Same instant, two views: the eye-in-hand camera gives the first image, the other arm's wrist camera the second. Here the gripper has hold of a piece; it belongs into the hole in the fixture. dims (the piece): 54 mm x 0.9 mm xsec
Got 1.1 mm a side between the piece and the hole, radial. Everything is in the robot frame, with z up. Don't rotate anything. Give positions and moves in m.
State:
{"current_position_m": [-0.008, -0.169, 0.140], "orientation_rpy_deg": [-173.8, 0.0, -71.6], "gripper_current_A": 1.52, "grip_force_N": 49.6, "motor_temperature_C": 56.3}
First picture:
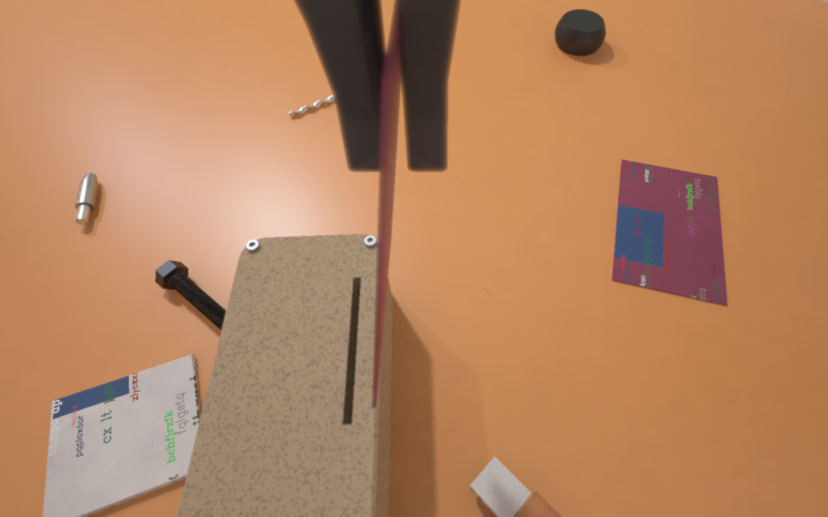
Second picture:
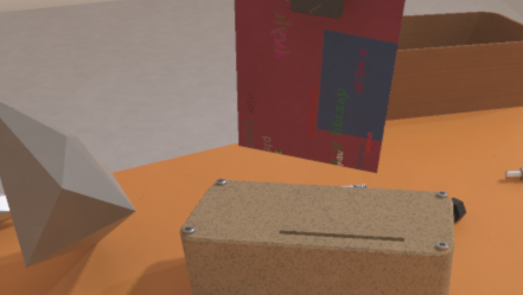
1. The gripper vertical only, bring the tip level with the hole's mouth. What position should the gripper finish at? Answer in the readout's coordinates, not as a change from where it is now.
[-0.008, -0.169, 0.097]
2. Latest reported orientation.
[-173.8, 0.0, -71.6]
